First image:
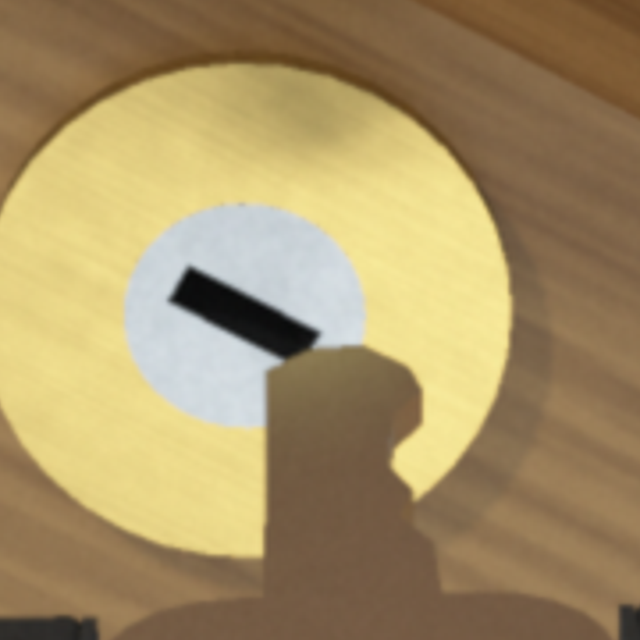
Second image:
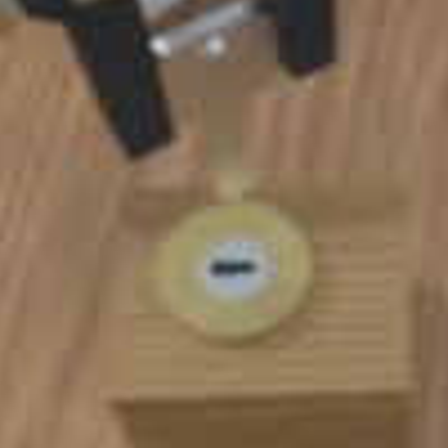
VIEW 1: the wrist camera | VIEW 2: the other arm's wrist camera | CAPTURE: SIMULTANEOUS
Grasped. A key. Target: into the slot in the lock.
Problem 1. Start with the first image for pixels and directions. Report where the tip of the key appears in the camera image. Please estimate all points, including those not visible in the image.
(342, 363)
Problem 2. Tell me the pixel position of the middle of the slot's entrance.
(244, 316)
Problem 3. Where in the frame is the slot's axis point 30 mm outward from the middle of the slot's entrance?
(233, 543)
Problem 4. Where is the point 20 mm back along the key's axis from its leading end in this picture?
(350, 530)
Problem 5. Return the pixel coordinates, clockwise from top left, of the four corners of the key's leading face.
(318, 346), (364, 345), (365, 379), (319, 381)
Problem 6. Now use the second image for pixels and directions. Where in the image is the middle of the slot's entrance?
(233, 268)
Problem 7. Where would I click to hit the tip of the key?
(237, 192)
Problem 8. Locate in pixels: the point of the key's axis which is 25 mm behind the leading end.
(224, 118)
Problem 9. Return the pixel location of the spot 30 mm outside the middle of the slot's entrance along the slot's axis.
(215, 189)
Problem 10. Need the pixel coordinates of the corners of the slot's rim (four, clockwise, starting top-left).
(211, 263), (256, 262), (256, 273), (211, 275)
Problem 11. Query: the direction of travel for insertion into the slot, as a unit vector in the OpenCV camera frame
[-0.04, 0.46, 0.89]
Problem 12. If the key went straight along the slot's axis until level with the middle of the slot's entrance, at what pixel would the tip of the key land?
(247, 238)
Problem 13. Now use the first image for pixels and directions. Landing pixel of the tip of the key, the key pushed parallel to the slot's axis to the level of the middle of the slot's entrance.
(339, 241)
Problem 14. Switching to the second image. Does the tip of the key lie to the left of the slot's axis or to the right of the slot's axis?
right
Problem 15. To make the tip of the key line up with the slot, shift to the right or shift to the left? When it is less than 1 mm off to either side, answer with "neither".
left
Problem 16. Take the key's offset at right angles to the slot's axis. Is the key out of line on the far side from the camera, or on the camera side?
On the far side from the camera, 6.1 mm.
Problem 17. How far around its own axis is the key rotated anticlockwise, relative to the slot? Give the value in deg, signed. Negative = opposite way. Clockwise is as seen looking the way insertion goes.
30
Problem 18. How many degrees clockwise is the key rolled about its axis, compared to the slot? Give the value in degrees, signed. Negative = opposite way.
-30
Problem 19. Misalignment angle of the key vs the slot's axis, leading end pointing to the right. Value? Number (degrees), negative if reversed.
-1
